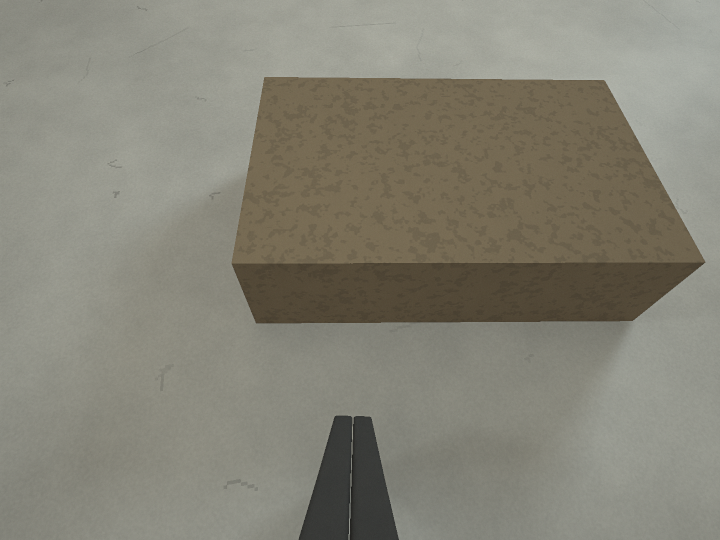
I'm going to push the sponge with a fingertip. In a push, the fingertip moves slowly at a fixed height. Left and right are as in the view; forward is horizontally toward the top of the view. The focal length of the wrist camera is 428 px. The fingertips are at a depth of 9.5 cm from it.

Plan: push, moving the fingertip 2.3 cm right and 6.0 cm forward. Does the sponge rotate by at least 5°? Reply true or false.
false
